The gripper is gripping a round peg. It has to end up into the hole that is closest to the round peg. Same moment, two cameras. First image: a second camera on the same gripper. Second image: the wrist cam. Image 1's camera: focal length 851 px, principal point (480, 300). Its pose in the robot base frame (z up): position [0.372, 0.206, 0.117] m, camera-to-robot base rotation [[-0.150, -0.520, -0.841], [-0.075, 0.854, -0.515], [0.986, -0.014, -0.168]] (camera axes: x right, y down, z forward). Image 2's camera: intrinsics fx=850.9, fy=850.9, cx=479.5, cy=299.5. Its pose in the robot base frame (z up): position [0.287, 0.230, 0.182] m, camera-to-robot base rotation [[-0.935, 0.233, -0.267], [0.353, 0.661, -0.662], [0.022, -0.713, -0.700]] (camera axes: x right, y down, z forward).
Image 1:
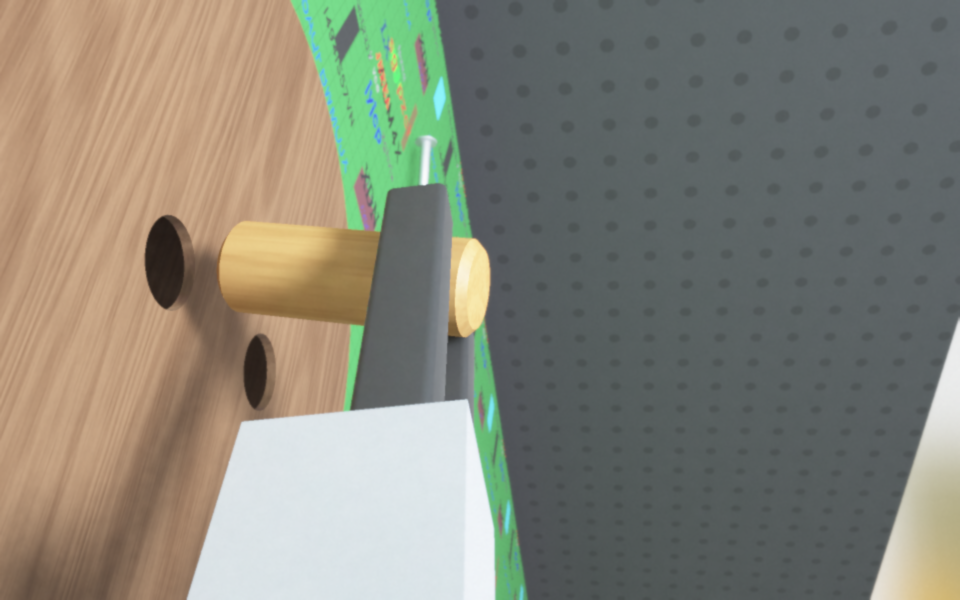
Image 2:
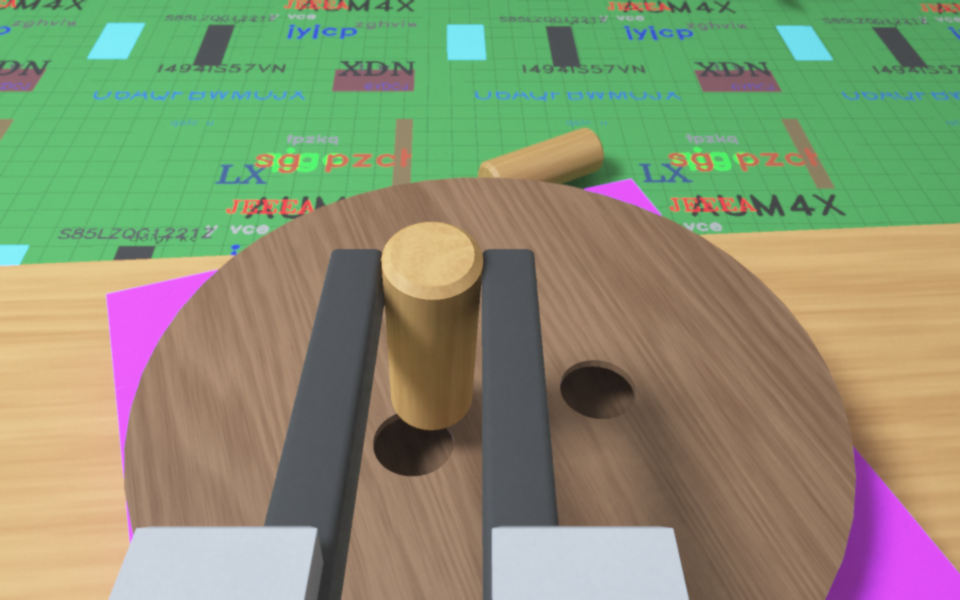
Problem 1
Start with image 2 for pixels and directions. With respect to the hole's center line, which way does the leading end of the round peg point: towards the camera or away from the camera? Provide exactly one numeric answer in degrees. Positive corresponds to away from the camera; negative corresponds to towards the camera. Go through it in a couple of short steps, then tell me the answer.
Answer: If it were straight, the round peg would be seen about 39° from end-on
It's seen about 31° from end-on
Its rear end leans 39 - 31 = 8° towards the camera, so its leading end points away from the camera
Answer: 8
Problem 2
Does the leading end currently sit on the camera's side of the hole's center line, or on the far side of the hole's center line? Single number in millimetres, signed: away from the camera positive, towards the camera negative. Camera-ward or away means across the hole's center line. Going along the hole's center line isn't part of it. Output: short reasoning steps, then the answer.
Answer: Image 2: leading end at (431, 397), hole at (413, 442)
Image 1: leading end at (237, 266), hole at (171, 262)
Let g be the gap along the axis, d the offset away from image 2's camera, and s the offset to the right in image 2
s ≈ 4.0 mm
In image 2 it looks 8.5 mm out along the axis: 0.59 g + 0.81 d - 0.02 s = 8.5
In image 1 it looks 11.0 mm out along the axis: 0.87 g + 0.38 d + 0.31 s = 11.0
Solving: g = 9.7 mm, d = 3.6 mm
Answer: 3.6
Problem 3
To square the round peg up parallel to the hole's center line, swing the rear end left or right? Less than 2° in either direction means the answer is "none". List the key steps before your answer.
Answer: Leading end at (431, 397)
30 mm back along its center line: (432, 307)
If it were straight, that would be at (428, 288)
The difference has a component of 2.4 px right
At about 5.82 px/mm, that's 2.4 / 5.82 = 0.4 mm
Its rear end leans asin(0.4 / 30) = 1° that way, so its leading end points left
Answer: none
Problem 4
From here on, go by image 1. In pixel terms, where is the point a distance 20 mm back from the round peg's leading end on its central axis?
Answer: (342, 276)
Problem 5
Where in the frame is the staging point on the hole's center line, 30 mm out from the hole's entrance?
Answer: (338, 258)
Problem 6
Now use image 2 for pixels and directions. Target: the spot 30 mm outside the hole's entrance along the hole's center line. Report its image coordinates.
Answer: (408, 341)
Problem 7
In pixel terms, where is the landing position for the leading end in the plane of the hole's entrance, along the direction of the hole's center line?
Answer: (432, 427)
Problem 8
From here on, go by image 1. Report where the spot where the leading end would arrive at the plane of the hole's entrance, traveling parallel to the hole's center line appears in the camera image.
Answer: (187, 267)
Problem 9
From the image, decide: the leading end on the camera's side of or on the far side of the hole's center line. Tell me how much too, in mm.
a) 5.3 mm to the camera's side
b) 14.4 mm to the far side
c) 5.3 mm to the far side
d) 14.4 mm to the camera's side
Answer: c
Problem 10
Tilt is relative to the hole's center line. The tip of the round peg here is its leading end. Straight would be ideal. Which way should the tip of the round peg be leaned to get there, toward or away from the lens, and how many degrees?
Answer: Toward the lens, 6°
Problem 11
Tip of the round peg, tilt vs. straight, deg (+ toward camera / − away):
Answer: -6°
